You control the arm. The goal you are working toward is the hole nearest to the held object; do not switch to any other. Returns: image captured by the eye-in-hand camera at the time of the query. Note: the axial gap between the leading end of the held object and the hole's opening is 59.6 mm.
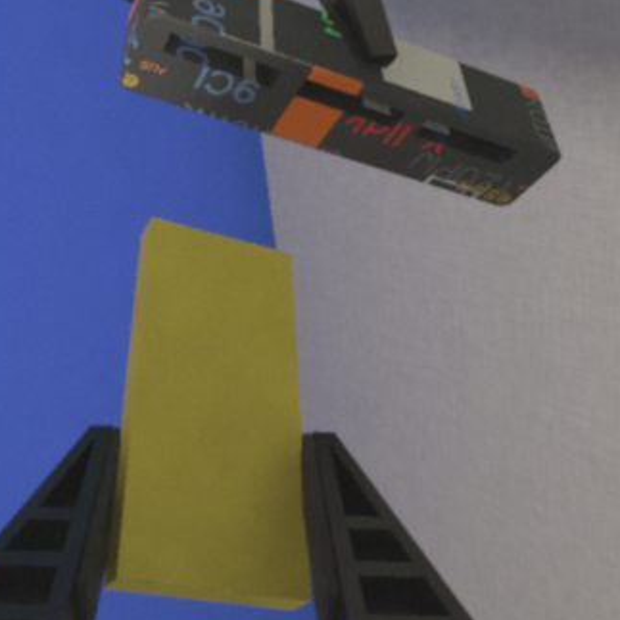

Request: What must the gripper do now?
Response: It's lined up and straight, so guide it straight in.
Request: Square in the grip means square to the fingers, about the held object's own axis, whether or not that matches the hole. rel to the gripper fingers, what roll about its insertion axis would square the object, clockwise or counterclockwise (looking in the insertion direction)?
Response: counterclockwise
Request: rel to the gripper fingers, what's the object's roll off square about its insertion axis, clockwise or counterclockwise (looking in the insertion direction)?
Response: clockwise
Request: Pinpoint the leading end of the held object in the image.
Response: (217, 244)
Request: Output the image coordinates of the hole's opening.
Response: (223, 61)
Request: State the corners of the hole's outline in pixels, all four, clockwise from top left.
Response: (170, 32), (283, 70), (271, 88), (161, 51)
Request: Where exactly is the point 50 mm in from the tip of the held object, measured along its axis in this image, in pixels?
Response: (212, 486)
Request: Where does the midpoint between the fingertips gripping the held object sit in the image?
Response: (212, 453)
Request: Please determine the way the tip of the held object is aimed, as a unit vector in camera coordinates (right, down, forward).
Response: [0.01, -0.73, 0.68]
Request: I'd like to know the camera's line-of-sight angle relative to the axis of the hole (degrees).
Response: 41°
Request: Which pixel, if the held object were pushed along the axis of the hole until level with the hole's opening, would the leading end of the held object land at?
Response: (223, 61)
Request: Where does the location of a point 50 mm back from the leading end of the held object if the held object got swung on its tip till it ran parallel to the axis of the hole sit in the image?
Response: (210, 486)
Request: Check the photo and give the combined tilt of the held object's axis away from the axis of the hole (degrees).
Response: 1°
